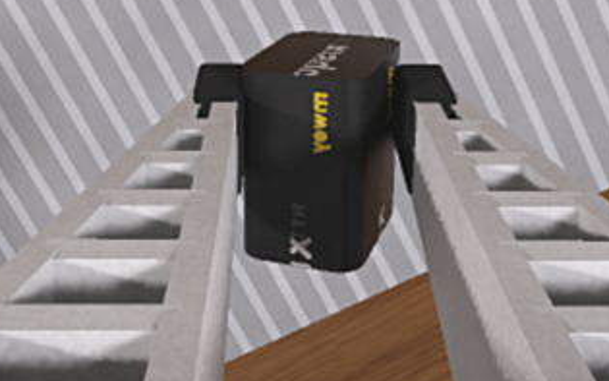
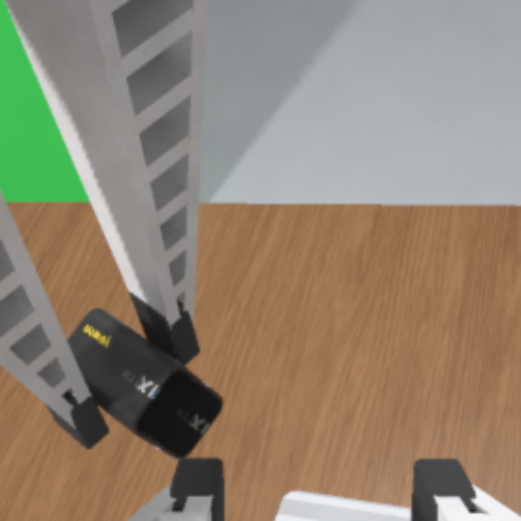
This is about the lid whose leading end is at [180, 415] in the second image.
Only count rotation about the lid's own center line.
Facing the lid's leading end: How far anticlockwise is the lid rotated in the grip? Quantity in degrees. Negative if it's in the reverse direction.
19

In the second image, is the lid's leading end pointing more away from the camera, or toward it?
toward
